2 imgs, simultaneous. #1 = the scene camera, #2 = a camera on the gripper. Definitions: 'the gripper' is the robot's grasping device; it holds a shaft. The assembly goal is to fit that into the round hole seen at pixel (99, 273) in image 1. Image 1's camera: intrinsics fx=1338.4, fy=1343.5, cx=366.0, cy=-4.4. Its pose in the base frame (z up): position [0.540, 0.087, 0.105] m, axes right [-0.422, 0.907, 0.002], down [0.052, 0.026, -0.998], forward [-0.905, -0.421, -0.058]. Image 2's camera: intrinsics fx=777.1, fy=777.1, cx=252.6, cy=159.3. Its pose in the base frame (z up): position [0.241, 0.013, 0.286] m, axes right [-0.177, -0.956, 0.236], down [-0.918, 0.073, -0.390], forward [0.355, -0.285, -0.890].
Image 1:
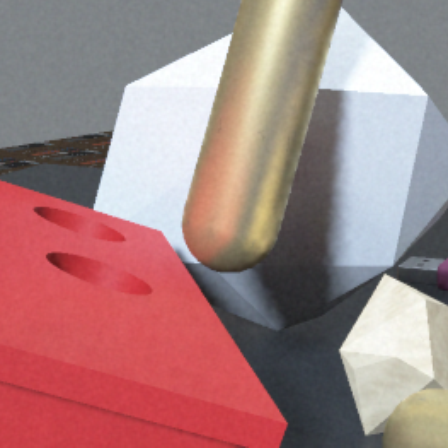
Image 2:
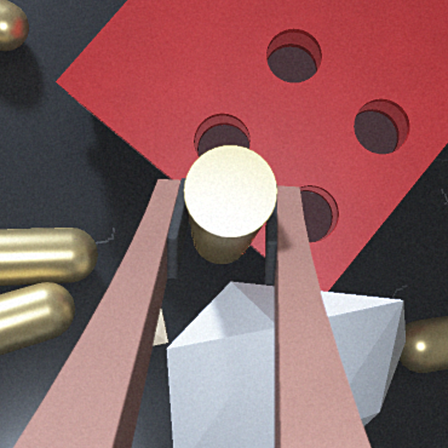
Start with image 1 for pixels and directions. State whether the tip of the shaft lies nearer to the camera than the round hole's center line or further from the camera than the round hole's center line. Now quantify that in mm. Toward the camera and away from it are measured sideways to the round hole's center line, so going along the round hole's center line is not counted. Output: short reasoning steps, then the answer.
Tip at (217, 269), round hole at (99, 273)
Gap along the axis ≈ 2.8 mm
Pushed straight in, it lands at (213, 283)
Its miss has a component of 28.4 px further from the camera
Scale that way ≈ 1.05 px/mm
Offset = 28.4 / 1.05 = 27.0 mm
=> 27.0 mm further
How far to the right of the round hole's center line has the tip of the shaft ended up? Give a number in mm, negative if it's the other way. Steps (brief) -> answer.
Tip at (217, 269), round hole at (99, 273)
Gap along the axis ≈ 2.8 mm
Pushed straight in, it lands at (213, 283)
Its miss has a component of 109.5 px to the right
Scale that way ≈ 5.3 px/mm
Offset = 109.5 / 5.3 = 20.7 mm
=> 20.7
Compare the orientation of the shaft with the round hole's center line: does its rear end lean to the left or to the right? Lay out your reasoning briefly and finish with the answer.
Tip at (217, 269)
50 mm back along its center line: (284, 27)
If it were straight, that would be at (304, 34)
The difference has a component of 21.2 px to the left
At about 4.97 px/mm, that's 21.2 / 4.97 = 4.3 mm
Its rear end leans asin(4.3 / 50) = 5° that way, so its tip points to the right
=> left
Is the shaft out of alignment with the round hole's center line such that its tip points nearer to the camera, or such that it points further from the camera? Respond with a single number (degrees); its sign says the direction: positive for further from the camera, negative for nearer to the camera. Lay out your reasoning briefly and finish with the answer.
If it were straight, the shaft would be seen about 80° from end-on
It's seen about 78° from end-on
Its rear end leans 80 - 78 = 2° nearer to the camera, so its tip points further from the camera
=> 2
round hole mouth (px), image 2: (222, 141)
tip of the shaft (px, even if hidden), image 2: (221, 237)
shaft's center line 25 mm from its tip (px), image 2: (222, 229)
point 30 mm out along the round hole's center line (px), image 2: (219, 127)
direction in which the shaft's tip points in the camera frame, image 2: [-0.06, 0.19, 0.98]
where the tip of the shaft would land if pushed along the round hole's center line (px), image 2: (221, 237)
